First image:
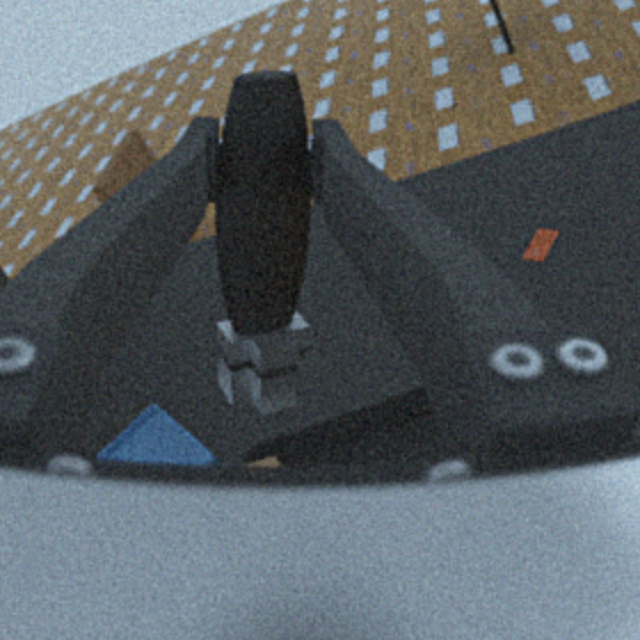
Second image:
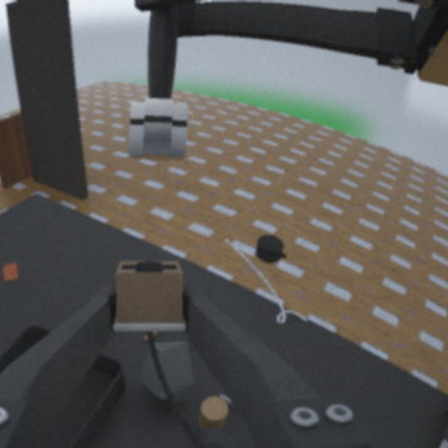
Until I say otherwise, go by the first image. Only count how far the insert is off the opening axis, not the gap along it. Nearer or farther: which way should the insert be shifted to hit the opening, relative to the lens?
Farther
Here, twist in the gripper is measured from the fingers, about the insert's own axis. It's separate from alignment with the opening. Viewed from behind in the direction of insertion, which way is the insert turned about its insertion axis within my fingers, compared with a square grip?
Anticlockwise
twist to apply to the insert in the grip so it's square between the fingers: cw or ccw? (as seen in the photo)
cw
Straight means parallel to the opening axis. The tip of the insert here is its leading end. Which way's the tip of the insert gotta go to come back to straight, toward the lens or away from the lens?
Toward
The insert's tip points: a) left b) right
a
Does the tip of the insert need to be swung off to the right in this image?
Yes.
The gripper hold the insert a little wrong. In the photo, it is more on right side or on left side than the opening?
Right side
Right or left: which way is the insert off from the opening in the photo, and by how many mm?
Right, 3.5 mm
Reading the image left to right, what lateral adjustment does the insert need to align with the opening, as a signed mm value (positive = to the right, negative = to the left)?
-3.5 mm
